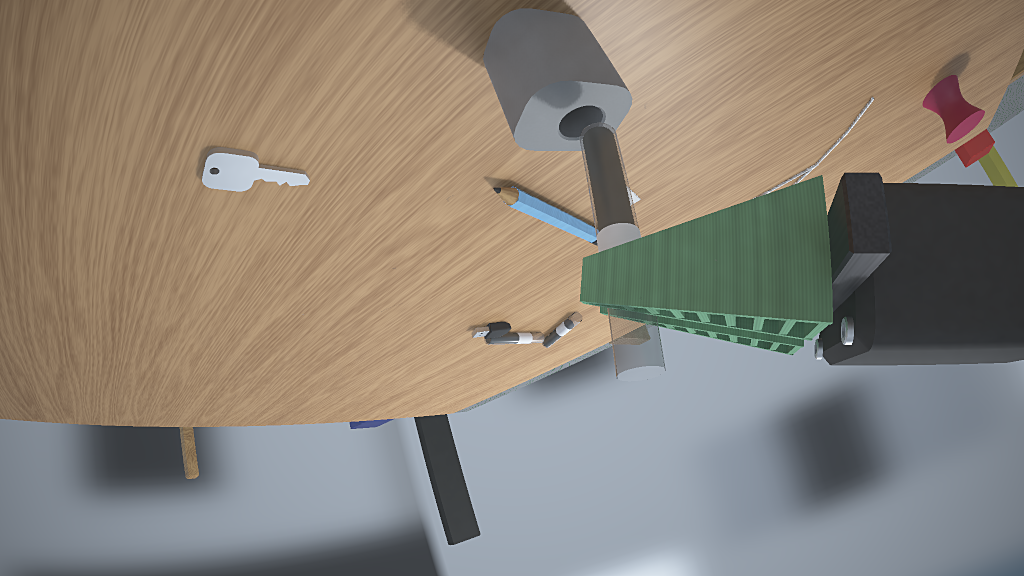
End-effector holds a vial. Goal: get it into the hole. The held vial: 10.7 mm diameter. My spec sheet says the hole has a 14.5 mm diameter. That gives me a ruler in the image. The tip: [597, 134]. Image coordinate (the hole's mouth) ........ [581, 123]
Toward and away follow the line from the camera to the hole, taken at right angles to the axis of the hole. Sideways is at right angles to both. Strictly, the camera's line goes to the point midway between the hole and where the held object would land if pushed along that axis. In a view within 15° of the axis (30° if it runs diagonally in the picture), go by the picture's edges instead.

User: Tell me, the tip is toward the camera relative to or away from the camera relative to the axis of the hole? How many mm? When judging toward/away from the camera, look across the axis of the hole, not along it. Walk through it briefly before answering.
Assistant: Tip at [597, 134], hole at [581, 123]
Gap along the axis ≈ 10.0 mm
Pushed straight in, it lands at [584, 110]
Its miss has a component of 10.5 px toward the camera
Scale that way ≈ 2.01 px/mm
Offset = 10.5 / 2.01 = 5.2 mm
So: Toward, 5.2 mm

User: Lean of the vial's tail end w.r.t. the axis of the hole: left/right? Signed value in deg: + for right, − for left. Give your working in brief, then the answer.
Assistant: Tip at [597, 134]
50 mm back along its center line: [628, 291]
If it were straight, that would be at [670, 291]
The difference has a component of 38.0 px left
At about 4.22 px/mm, that's 38.0 / 4.22 = 9.0 mm
Its tail end leans asin(9.0 / 50) = 10° that way, so its tip points right
So: -10

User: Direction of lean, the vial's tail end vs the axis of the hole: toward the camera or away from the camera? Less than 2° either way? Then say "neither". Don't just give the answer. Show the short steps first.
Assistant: If it were straight, the vial would be seen about 55° from end-on
It's seen about 45° from end-on
Its tail end leans 55 - 45 = 10° toward the camera, so its tip points away from the camera
So: Toward
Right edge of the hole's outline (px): [602, 113]
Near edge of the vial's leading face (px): [592, 123]
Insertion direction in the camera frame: [-0.28, -0.89, 0.37]
